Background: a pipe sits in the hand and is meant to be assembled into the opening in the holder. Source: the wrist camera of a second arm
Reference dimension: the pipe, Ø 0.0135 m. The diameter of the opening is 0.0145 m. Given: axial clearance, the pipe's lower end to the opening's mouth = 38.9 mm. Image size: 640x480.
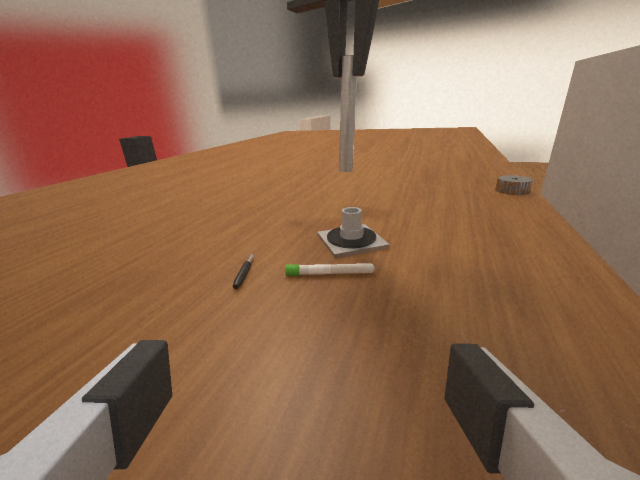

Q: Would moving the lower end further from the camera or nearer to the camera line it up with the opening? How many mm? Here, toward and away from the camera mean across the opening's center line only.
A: Unclear from this view: probably between 11.0 mm nearer and 2.0 mm further. A closer look or another angle would help.

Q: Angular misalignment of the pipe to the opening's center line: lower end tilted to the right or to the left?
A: left

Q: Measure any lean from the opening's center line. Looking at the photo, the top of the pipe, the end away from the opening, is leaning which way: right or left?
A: right

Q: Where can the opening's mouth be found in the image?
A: (351, 210)

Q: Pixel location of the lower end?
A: (345, 170)

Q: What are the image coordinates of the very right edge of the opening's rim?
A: (358, 210)

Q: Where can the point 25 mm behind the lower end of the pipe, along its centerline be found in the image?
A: (346, 143)

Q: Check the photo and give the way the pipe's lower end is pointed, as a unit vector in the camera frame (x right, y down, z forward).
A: [0.00, 0.92, 0.38]

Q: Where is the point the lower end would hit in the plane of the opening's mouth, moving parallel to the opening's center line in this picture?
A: (345, 208)

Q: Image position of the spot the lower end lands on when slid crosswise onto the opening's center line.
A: (351, 171)

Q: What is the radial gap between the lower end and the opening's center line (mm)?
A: 7.1 mm

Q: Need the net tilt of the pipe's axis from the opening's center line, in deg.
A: 3.5 degrees
